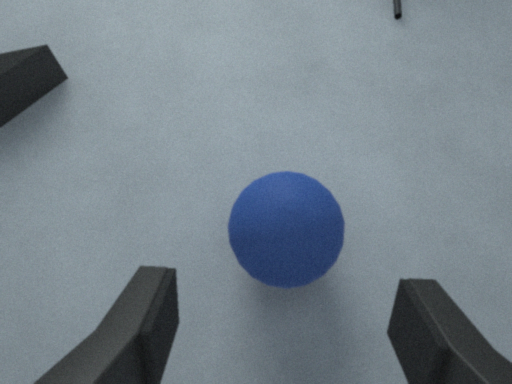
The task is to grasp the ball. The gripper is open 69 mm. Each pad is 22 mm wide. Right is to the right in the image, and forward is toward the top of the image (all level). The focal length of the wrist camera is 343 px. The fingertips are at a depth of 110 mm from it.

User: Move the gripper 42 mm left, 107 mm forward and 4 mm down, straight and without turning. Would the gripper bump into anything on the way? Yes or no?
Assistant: Yes
